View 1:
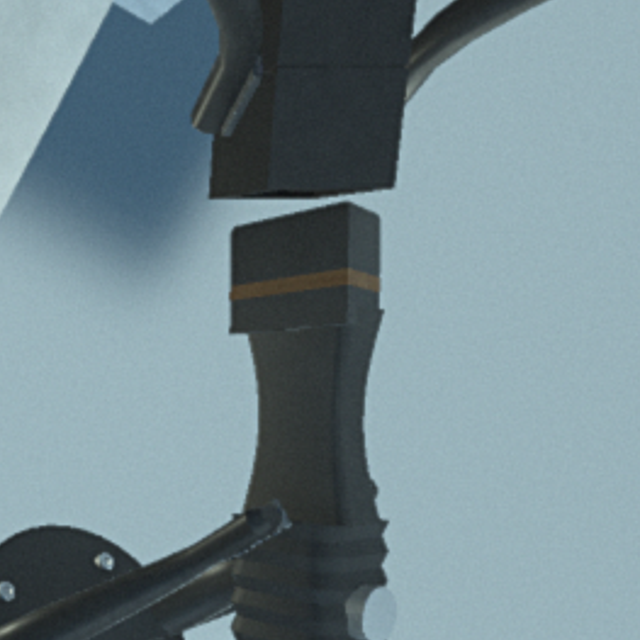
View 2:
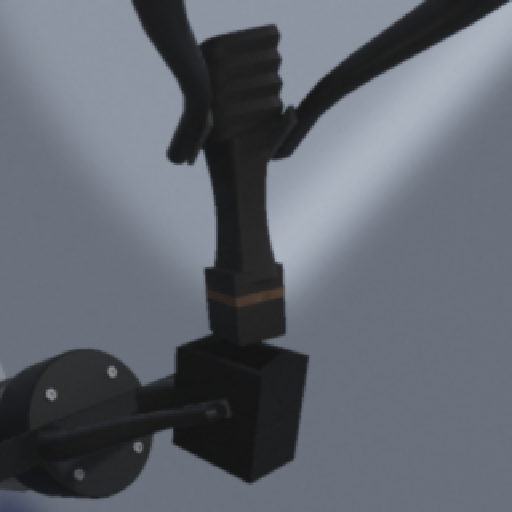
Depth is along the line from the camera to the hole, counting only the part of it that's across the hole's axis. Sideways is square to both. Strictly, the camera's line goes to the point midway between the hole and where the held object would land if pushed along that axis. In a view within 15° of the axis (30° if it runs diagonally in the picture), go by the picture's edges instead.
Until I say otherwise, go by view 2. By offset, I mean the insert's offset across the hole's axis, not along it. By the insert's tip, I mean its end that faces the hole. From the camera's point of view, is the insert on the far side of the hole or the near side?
The far side
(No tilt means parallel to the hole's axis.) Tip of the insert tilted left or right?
Right
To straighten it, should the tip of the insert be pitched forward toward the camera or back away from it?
The tip should be pitched back away from the camera.
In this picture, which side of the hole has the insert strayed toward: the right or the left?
It has strayed toward the right.
